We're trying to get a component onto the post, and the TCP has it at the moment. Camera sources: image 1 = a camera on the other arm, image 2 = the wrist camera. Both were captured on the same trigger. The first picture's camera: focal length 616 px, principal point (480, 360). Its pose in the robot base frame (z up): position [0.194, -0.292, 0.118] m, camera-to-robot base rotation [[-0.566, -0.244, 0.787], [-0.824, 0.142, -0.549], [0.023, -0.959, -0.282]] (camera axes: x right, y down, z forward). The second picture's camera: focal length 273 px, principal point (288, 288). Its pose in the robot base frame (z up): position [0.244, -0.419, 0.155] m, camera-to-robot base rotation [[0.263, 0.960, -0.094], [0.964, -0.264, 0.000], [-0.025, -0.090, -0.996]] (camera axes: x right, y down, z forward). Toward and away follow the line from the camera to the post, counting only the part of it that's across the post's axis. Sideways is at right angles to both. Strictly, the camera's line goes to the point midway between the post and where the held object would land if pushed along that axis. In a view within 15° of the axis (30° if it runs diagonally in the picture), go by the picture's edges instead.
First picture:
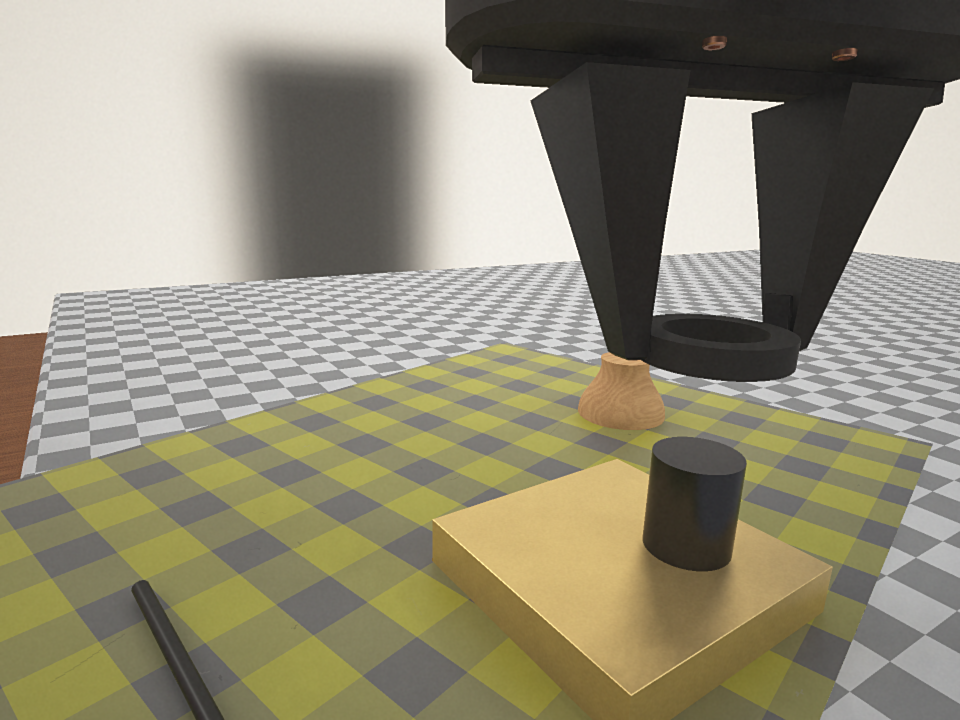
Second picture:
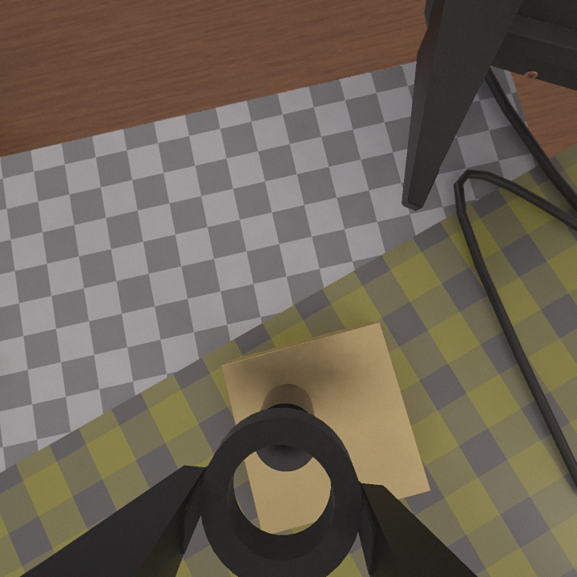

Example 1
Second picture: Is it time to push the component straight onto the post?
Yes. It's lined up and straight, so guide it straight on.
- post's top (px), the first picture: (698, 454)
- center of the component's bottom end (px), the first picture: (711, 358)
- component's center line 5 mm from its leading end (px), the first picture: (713, 340)
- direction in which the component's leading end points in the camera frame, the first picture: [-0.02, 0.96, 0.28]
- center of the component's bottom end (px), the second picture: (281, 482)
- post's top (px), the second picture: (285, 437)
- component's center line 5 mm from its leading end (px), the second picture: (281, 494)
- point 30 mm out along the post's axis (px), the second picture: (281, 486)
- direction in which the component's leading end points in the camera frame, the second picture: [0.02, 0.09, 1.00]
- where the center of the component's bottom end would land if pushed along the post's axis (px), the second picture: (285, 437)
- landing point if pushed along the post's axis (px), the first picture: (698, 454)
